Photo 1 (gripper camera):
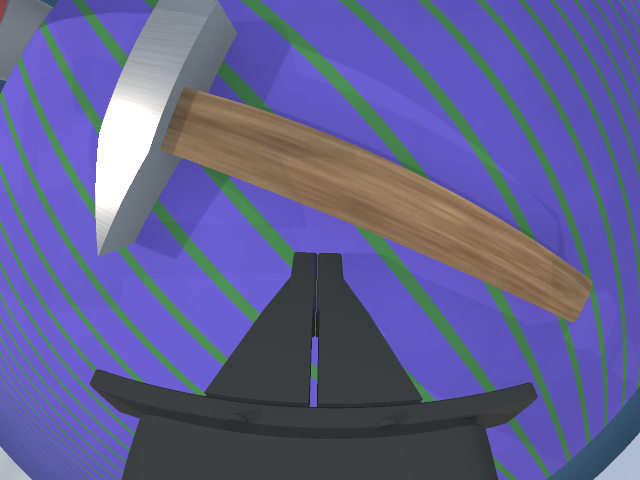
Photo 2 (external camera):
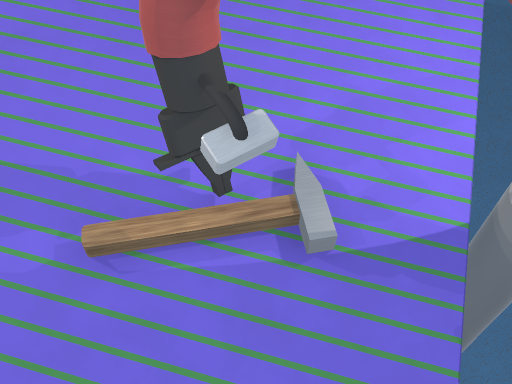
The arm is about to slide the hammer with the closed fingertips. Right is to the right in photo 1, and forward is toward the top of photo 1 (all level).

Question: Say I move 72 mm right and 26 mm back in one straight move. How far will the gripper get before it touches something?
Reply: All the way

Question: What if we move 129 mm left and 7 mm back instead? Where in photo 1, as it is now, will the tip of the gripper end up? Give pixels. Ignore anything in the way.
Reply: (80, 273)
